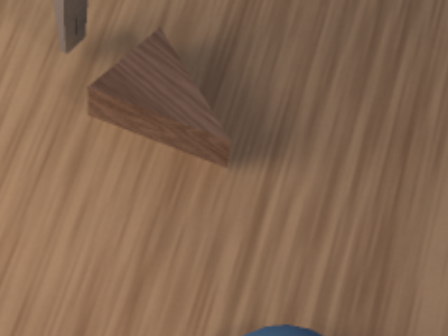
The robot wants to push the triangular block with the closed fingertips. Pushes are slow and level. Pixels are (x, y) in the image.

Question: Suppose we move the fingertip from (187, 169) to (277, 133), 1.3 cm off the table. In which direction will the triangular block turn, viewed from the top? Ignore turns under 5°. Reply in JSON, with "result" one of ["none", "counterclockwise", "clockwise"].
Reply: {"result": "counterclockwise"}
